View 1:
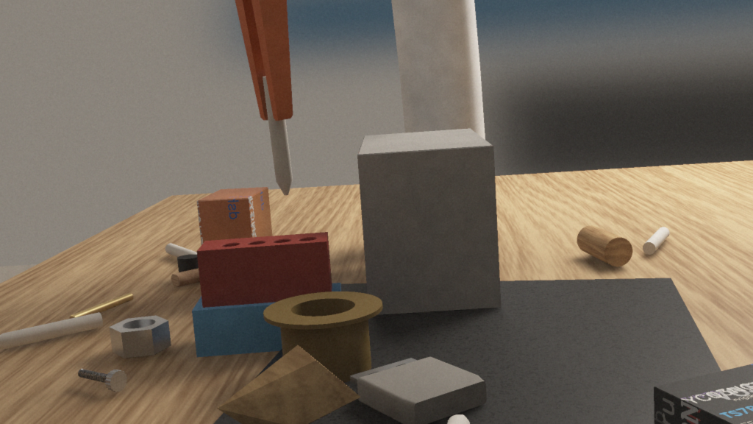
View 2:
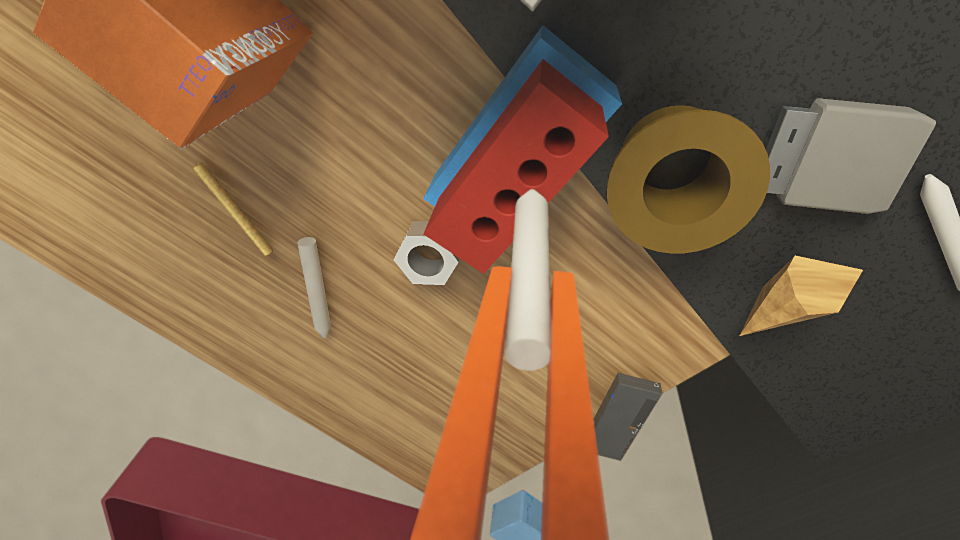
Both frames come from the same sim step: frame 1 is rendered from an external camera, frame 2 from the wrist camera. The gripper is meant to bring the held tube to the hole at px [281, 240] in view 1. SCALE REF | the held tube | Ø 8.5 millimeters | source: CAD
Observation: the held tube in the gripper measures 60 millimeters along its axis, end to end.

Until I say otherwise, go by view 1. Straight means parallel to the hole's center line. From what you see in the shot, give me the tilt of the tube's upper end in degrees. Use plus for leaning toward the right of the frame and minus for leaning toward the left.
-2°
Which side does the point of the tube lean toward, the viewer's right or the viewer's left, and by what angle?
The viewer's right, 2°
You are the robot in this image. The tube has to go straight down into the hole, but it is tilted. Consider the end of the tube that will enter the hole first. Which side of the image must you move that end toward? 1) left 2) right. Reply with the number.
1
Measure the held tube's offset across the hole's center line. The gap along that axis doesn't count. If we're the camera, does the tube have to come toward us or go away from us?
toward us
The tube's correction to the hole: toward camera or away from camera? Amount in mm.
Toward camera, 2 mm.
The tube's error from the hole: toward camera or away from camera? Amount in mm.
Away from camera, 2 mm.
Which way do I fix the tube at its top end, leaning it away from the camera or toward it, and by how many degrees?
Away from the camera, 4°
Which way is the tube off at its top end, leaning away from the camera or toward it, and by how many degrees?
Toward the camera, 4°
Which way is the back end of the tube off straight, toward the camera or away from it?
Toward the camera, by 4°.
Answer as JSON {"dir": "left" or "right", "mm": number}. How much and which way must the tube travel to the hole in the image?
{"dir": "left", "mm": 4}
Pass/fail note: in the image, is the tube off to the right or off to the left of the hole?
Off to the right
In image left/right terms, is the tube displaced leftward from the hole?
No
